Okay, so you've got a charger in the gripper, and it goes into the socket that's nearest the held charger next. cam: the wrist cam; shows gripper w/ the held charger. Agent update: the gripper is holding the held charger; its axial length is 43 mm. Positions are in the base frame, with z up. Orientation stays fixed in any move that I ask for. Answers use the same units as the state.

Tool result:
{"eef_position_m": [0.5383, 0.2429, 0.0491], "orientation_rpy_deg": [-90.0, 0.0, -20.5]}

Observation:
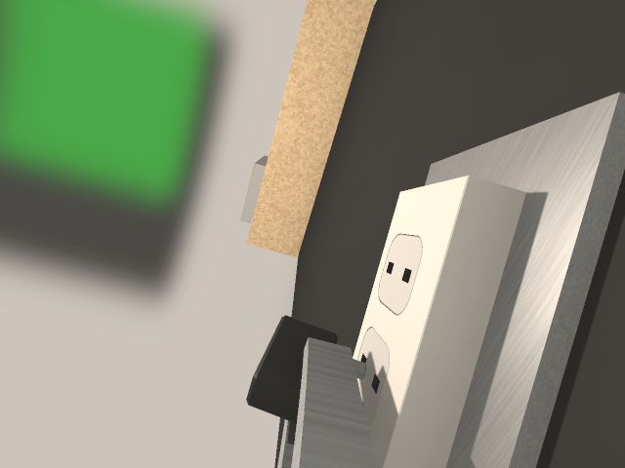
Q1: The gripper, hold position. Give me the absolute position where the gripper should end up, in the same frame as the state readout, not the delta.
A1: [0.5383, 0.2429, 0.0491]
